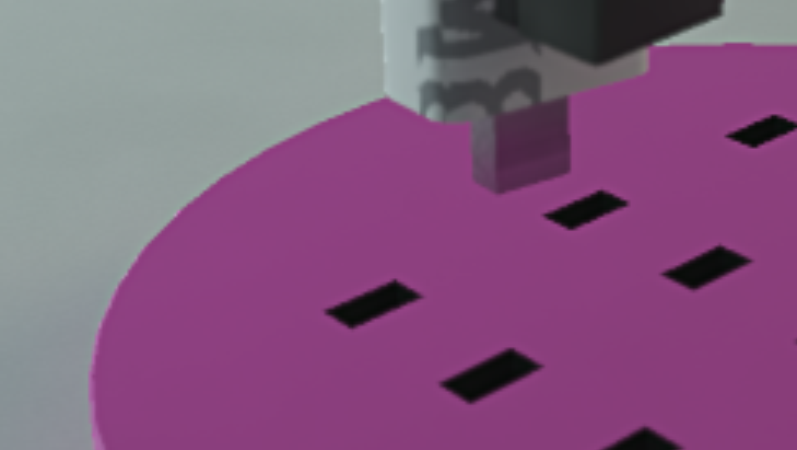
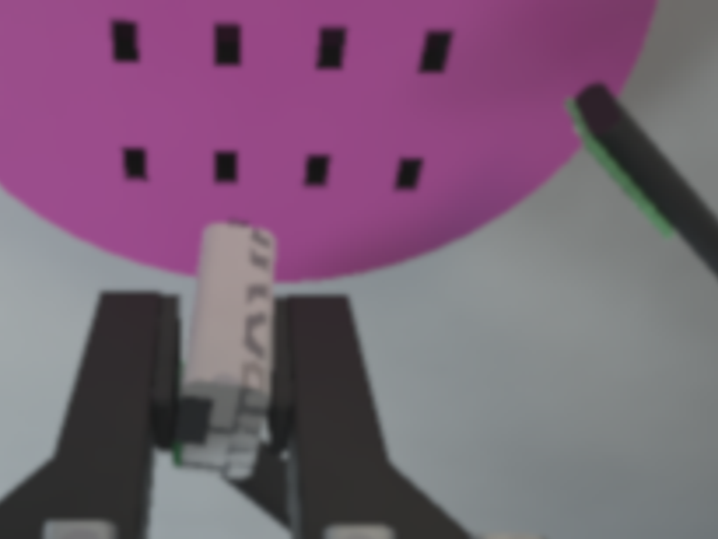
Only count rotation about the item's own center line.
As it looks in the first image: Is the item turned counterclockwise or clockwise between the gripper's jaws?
Clockwise
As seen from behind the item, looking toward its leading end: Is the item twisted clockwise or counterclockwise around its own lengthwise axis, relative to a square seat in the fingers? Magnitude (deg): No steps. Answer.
6° clockwise
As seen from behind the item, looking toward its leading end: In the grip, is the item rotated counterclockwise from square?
No
